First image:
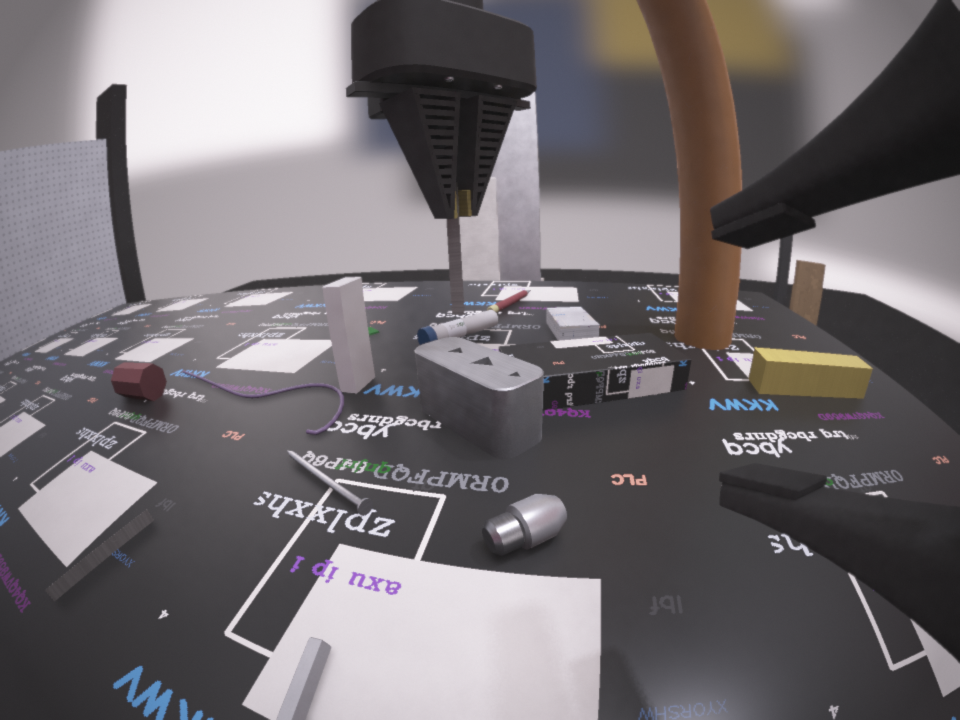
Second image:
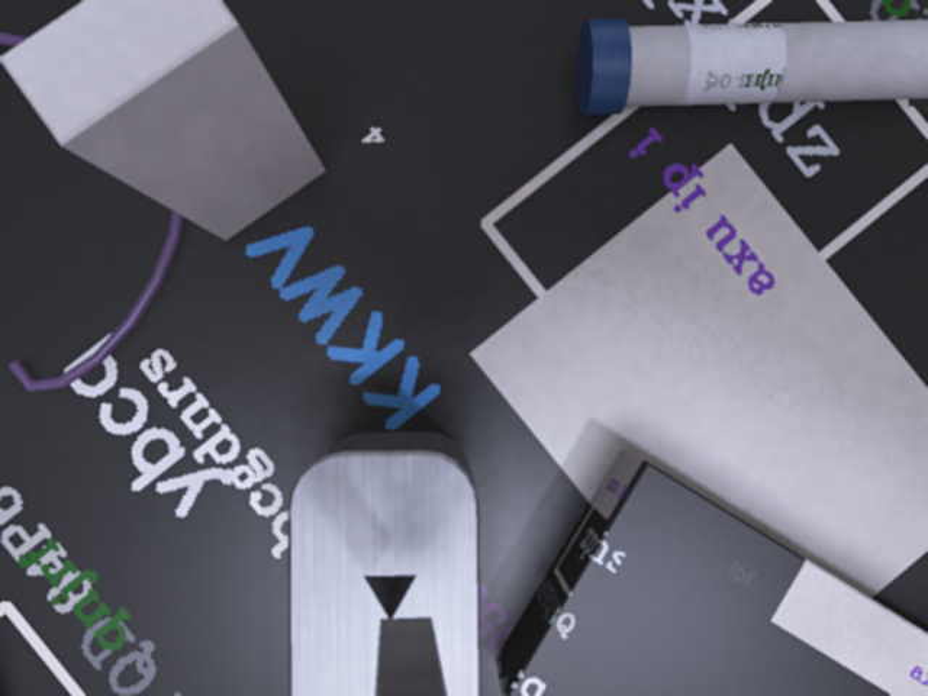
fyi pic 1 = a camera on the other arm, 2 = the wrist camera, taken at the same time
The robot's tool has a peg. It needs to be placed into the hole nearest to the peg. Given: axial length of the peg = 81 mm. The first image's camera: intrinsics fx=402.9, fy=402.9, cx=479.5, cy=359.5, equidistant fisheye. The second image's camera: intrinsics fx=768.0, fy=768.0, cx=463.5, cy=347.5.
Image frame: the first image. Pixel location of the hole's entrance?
[456, 350]
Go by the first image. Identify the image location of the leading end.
[459, 314]
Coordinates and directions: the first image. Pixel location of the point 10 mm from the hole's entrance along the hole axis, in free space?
[455, 335]
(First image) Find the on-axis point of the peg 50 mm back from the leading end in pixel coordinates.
[455, 233]
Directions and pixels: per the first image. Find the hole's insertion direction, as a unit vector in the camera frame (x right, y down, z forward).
[0.04, 0.92, 0.38]
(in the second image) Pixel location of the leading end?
[406, 632]
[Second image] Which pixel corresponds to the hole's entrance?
[390, 591]
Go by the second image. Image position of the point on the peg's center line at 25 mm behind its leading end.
[409, 682]
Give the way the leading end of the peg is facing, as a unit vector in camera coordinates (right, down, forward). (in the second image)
[-0.09, 0.10, 0.99]
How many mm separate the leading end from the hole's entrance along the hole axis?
22.9 mm
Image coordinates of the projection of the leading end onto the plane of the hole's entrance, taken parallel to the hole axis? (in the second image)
[411, 591]
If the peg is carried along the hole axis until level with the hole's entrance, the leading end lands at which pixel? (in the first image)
[462, 349]
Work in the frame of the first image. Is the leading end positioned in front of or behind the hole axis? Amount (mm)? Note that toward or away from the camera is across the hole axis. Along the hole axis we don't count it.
behind, 2.3 mm
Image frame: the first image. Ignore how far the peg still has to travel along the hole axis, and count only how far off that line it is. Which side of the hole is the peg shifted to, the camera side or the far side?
The far side, 2.3 mm.
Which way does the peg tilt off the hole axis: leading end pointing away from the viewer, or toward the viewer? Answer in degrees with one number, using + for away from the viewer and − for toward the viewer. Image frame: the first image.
-6
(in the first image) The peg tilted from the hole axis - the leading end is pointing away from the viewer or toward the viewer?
toward
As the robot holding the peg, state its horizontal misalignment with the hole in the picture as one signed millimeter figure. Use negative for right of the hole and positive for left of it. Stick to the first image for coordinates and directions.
-3.4 mm
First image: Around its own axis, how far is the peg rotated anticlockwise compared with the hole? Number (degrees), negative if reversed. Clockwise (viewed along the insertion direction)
0
